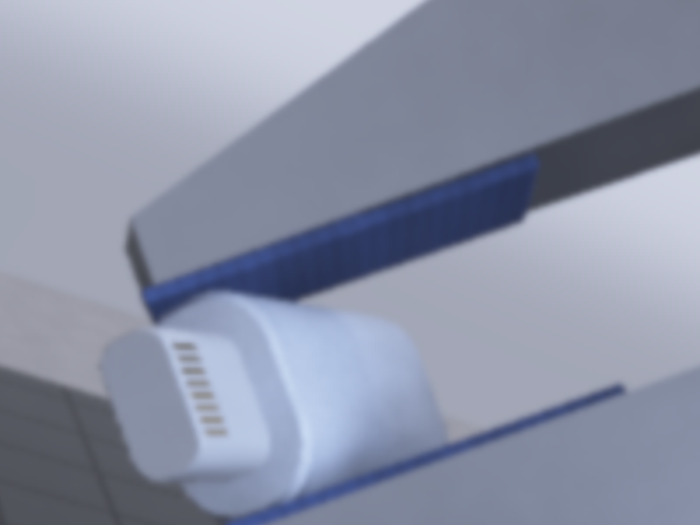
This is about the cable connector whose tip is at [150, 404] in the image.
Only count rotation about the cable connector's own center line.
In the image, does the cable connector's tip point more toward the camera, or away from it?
toward
